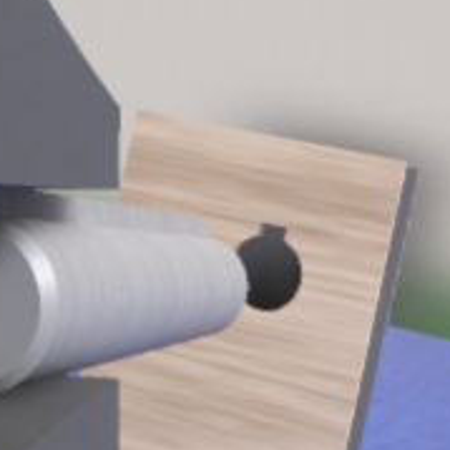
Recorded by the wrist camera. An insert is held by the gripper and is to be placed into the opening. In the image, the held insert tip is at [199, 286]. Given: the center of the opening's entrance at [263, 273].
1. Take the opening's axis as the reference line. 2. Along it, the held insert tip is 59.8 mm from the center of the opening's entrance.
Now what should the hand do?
Twist the insert 16 deg clockwise, as seen from its rear end. Move the insert 4 mm left and 1 mm up in the image. Then push it straight in.
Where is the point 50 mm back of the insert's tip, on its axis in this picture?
[34, 299]
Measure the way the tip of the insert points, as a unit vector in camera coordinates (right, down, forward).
[0.23, 0.05, 0.97]
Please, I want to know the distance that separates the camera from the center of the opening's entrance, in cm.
18.9 cm
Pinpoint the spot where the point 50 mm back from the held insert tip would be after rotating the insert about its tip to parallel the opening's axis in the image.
[34, 299]
